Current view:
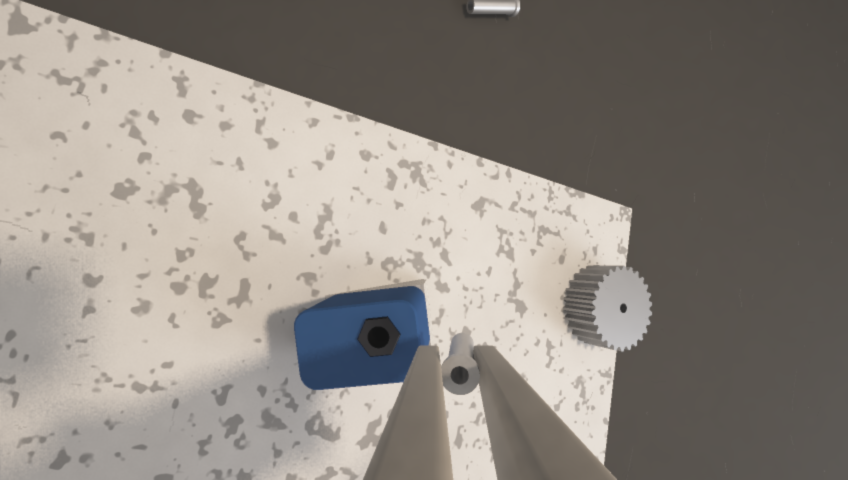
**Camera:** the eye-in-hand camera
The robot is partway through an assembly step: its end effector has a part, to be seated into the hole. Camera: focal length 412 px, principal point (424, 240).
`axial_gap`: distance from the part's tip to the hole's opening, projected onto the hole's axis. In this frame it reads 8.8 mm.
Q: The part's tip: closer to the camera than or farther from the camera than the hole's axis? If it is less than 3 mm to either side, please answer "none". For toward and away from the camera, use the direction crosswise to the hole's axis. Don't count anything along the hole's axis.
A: closer
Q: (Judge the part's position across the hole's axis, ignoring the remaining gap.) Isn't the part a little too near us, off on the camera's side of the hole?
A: Yes
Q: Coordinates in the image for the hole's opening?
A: (378, 337)
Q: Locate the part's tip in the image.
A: (462, 344)
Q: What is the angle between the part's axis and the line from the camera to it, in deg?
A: 15
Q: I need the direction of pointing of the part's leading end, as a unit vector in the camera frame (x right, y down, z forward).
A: [0.12, -0.02, 0.99]
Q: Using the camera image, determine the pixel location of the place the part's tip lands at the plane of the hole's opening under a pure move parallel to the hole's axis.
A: (462, 337)
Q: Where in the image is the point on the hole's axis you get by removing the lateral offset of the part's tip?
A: (373, 343)
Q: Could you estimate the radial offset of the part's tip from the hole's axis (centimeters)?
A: 3.02
